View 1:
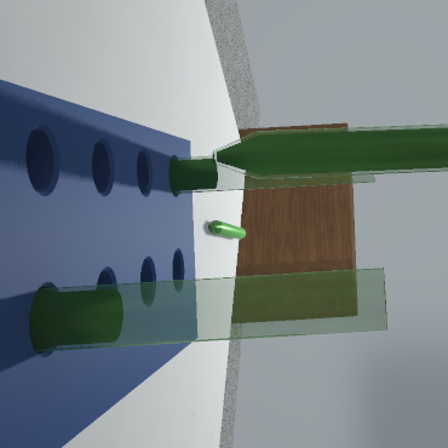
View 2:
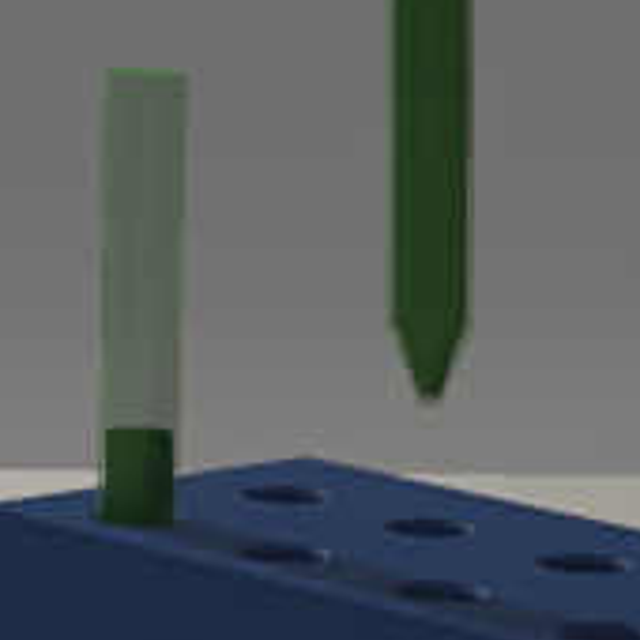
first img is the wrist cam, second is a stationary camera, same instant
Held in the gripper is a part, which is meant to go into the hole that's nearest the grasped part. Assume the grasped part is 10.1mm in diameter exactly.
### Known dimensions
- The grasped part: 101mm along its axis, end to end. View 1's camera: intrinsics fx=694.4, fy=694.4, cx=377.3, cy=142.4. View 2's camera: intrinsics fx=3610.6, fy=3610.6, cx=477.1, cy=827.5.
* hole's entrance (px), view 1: (103, 167)
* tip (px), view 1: (213, 157)
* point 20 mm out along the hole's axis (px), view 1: (201, 161)
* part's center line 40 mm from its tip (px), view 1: (404, 149)
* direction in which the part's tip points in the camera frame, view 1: [-1.00, 0.04, -0.08]
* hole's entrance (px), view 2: (437, 591)
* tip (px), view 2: (430, 403)
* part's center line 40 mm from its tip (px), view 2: (430, 51)
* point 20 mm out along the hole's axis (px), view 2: (444, 423)
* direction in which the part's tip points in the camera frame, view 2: [0.00, 0.97, 0.23]
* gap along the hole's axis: 22 mm
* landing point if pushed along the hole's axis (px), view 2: (422, 589)
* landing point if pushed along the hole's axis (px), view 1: (106, 163)
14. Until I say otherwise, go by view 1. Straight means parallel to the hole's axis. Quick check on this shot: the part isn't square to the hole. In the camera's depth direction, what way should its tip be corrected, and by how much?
Away from the camera, 4°
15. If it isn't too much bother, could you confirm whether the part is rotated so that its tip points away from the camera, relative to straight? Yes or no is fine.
No
